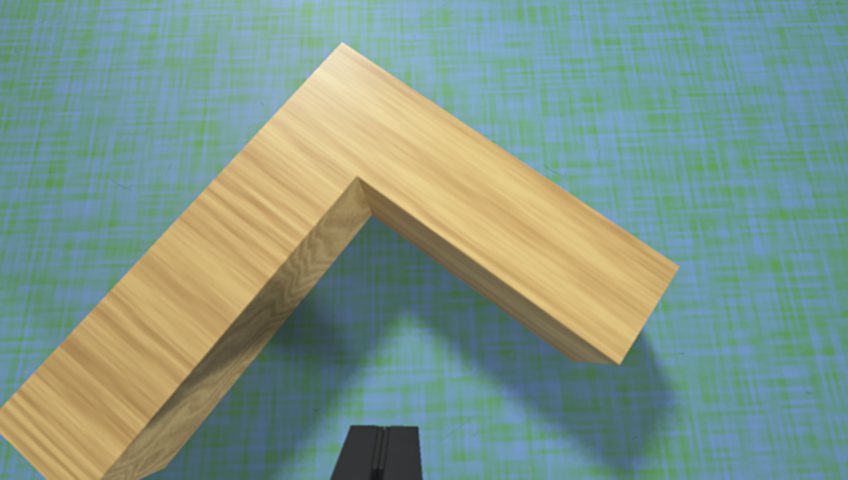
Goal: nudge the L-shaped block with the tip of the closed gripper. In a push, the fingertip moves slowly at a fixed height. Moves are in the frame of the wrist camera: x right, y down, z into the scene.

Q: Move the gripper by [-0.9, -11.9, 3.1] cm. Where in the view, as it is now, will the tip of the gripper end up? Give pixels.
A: [364, 40]

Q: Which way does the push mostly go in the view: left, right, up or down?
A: up

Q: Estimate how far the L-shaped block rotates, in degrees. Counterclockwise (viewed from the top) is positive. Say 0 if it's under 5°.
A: 29
